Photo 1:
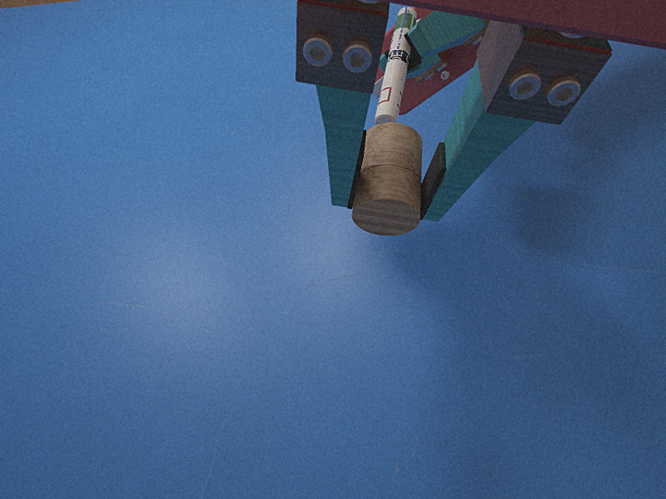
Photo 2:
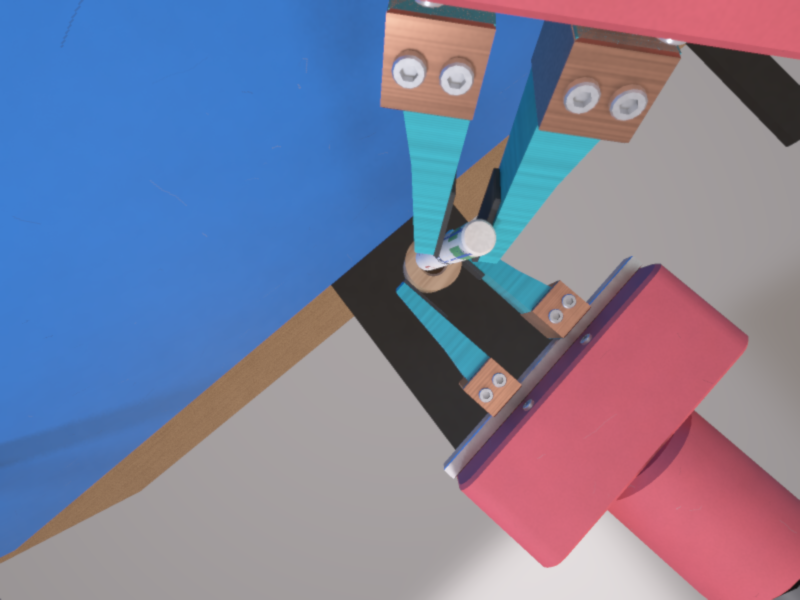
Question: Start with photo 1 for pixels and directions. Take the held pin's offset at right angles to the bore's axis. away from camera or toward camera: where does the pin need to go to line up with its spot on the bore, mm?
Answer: toward camera, 2.1 mm

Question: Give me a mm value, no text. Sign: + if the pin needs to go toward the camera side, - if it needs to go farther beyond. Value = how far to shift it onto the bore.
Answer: 2.1

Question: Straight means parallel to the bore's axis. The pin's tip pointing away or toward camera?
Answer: away

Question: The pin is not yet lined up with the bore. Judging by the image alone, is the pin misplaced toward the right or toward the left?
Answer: Toward the left

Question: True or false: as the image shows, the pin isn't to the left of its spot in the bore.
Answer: False

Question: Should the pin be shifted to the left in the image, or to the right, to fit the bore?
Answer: It should be shifted to the right.

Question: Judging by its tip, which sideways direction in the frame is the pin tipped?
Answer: Left

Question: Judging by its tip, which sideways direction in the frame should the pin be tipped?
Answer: Right
